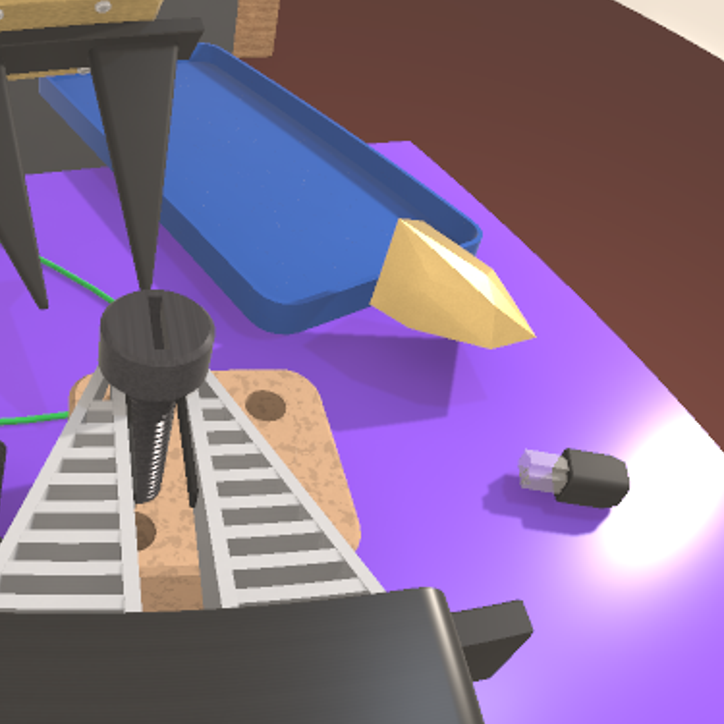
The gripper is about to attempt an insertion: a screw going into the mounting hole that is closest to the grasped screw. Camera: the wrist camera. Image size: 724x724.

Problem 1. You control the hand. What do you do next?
It's lined up and straight, so push it straight in.
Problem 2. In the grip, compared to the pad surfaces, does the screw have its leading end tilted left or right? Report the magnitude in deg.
Left, 1°
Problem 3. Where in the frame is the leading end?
(137, 485)
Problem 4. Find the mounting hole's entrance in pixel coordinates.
(131, 531)
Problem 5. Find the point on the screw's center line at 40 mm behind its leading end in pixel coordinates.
(156, 341)
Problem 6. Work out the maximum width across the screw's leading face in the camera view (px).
47 px
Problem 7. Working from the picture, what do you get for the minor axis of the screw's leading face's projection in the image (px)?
37 px
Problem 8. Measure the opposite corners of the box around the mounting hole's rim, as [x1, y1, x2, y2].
[106, 511, 156, 551]
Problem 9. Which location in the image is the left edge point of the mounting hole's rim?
(106, 527)
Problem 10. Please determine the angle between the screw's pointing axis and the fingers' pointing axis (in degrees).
89°
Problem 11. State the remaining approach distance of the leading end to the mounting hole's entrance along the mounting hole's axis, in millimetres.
17 mm
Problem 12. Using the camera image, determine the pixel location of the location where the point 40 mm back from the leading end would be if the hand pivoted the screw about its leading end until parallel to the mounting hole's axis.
(154, 342)
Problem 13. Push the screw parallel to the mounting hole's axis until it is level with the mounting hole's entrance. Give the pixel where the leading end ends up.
(131, 530)
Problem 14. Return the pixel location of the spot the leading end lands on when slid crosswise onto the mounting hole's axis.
(137, 485)
